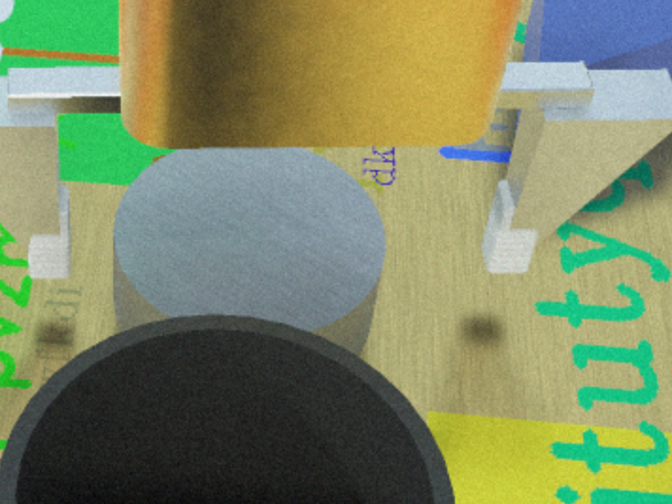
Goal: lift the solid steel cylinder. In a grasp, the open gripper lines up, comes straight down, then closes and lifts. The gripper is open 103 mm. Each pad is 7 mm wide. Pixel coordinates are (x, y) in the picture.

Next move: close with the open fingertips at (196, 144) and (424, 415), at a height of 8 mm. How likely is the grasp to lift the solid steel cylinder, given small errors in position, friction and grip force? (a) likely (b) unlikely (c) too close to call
c
